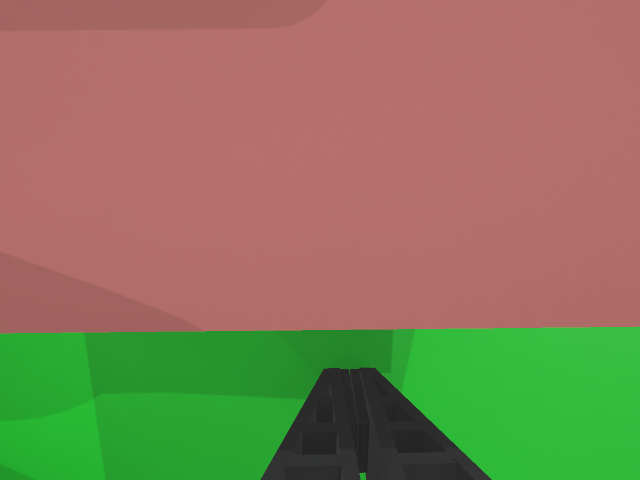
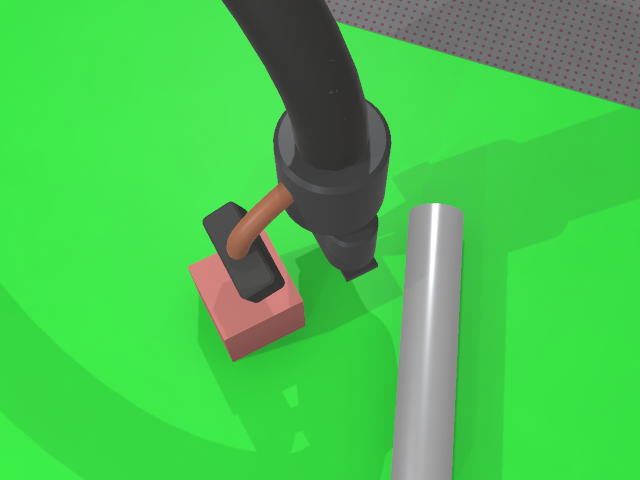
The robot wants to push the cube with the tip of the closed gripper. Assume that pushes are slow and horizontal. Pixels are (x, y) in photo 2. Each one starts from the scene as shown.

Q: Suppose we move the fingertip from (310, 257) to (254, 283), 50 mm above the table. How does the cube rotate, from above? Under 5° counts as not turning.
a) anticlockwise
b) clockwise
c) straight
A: c

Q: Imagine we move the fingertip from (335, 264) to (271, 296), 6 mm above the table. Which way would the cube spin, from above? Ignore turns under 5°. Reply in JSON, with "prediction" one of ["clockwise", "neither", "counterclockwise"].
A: {"prediction": "neither"}

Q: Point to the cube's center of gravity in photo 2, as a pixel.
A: (248, 297)
